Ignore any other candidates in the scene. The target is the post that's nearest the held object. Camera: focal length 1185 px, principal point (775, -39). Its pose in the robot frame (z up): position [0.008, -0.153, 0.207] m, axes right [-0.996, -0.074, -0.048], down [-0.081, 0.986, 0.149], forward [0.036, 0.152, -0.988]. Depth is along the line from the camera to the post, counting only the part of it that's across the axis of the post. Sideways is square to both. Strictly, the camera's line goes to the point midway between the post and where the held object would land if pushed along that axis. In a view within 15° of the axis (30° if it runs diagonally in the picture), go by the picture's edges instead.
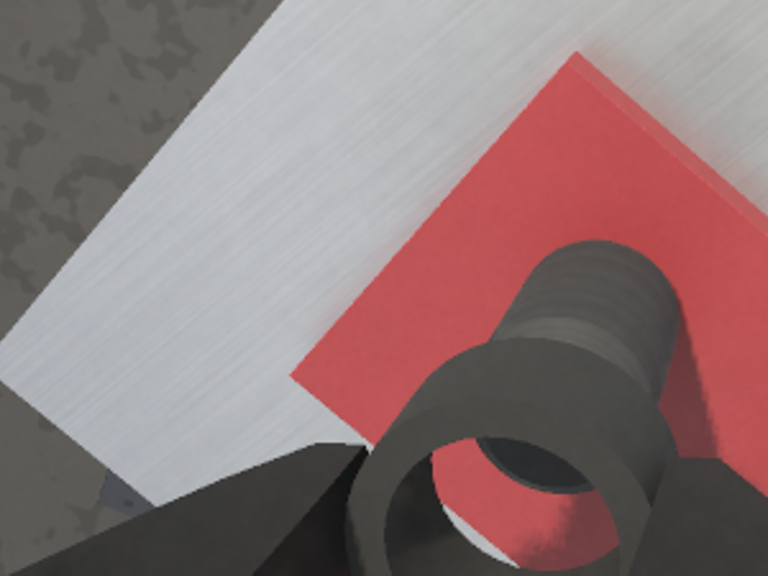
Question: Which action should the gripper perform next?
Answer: Shift the held object 0.06 cm to the left. Then push it straight on.

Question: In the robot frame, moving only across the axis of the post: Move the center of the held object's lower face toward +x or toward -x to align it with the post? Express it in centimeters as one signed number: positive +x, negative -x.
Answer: 0.07

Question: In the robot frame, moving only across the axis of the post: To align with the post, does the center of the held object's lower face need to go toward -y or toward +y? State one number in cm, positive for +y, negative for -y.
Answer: 0.00

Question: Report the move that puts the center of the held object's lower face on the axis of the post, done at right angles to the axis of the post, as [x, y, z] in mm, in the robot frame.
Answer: [0.7, 0.0, 0.0]

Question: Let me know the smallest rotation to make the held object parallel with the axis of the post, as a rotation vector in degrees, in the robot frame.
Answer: [1, -2, 0]

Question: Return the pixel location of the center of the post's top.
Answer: (555, 416)

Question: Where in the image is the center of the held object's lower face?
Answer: (538, 472)

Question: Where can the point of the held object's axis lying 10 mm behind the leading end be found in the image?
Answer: (505, 540)

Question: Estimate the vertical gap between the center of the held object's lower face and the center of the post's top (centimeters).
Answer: 0.98 cm

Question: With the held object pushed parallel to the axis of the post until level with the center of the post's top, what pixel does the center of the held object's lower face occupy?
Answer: (561, 417)

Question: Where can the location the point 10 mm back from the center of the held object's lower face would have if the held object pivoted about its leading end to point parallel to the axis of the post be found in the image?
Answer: (509, 538)
